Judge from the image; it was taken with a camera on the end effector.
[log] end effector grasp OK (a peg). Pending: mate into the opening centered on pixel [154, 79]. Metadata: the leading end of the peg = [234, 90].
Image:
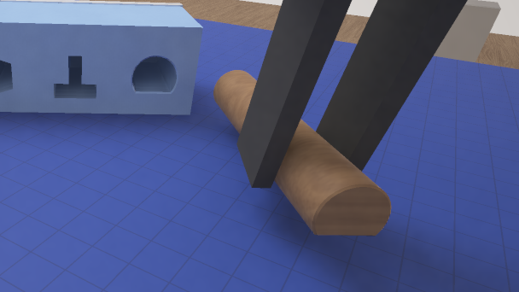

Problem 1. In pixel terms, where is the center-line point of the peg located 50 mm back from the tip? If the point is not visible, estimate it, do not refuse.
[276, 136]
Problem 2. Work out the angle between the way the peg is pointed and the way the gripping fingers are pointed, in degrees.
74°
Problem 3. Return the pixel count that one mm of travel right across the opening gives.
2.3
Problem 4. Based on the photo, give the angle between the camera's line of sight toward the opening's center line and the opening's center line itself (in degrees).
20°
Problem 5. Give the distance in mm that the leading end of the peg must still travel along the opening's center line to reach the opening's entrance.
6.6 mm
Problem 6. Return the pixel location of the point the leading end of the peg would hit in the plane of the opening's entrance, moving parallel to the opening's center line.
[229, 85]
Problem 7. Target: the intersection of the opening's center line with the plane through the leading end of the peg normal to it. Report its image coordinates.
[156, 84]
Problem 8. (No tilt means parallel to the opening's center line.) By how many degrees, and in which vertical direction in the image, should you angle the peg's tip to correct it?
3° up
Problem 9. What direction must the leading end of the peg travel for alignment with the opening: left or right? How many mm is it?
left, 32.7 mm
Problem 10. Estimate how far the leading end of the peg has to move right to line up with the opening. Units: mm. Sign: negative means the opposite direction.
-32.7
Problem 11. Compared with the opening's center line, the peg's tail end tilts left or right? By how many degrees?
left, 1°
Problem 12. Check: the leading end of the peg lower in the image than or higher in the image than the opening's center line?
lower
